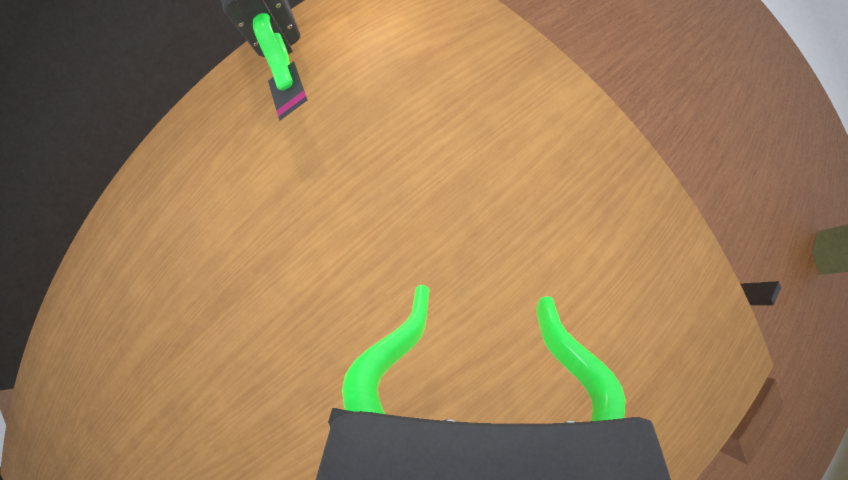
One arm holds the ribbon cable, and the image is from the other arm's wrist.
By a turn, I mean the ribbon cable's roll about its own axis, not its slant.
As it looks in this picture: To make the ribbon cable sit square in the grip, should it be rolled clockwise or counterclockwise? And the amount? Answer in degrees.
Clockwise, 17°
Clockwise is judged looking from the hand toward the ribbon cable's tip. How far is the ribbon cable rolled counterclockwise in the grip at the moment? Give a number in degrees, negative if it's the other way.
-17
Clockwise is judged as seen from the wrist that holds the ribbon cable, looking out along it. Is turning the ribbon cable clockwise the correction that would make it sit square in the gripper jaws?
No
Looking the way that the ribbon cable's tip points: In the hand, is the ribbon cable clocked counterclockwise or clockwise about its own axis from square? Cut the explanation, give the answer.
Clockwise
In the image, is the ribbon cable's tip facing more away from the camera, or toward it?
Toward
